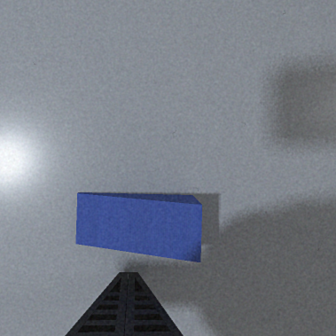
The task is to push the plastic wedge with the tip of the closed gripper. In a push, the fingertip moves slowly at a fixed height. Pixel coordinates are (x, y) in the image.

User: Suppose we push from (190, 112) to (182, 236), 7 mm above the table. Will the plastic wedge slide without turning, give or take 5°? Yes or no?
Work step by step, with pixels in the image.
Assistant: In the image, it goes mostly down.
The center of mass is at (150, 222).
The push's line passes right of the center of mass.
Pushing down, right of the center of mass, turns it clockwise.
Answer: No
